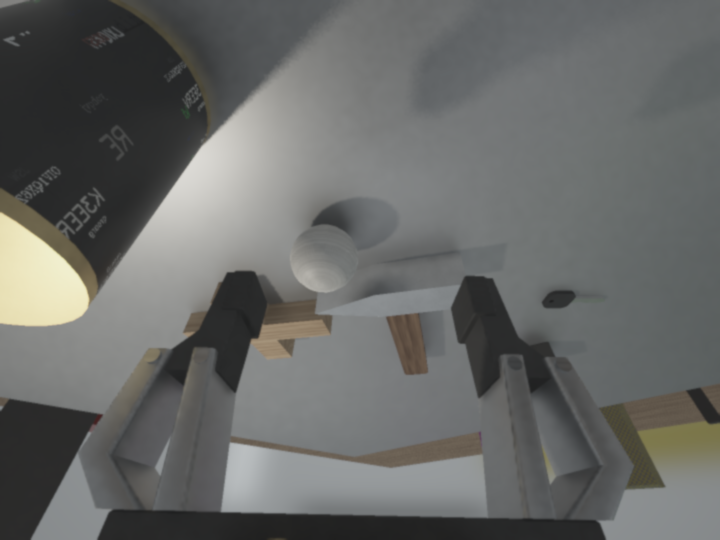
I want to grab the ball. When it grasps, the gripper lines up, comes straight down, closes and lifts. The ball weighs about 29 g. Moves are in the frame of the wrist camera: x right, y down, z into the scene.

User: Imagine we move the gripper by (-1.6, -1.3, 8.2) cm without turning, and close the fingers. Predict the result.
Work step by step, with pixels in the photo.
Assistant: Open fingertips: (277, 262) and (395, 265)
Their height above the table: 2.4 cm
Way in: clear.
The fingers overlap it by 2.1 cm from their tips.
Width at the pads: 4.5 cm
Once gripped, the pads press on it about 10° from head-on.
Weight: about 29 g
Center of mass: (324, 258), 0.4 cm horizontally from the middle of where it's gripped
The pads can hold that.
Answer: It's held firmly, and lifts cleanly.
